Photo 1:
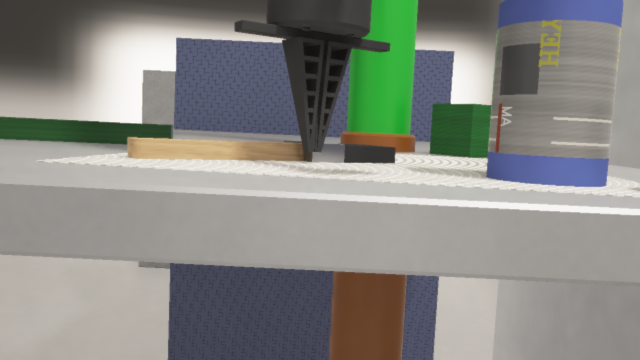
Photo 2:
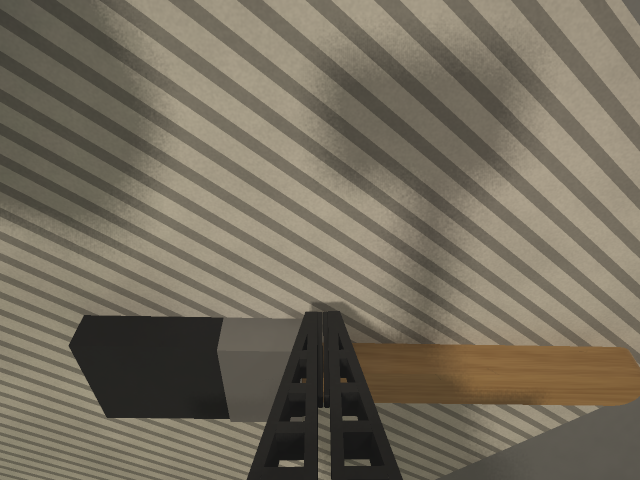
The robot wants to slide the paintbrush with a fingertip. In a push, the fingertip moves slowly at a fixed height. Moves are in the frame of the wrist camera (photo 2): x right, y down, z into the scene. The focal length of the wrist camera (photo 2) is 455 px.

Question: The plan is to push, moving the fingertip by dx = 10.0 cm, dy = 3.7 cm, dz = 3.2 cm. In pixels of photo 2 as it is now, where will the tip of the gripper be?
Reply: [592, 403]

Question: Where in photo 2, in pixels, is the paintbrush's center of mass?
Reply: [316, 373]

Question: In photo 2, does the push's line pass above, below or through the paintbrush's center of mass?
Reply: Above it

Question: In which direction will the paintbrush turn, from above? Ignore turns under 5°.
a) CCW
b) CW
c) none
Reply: b
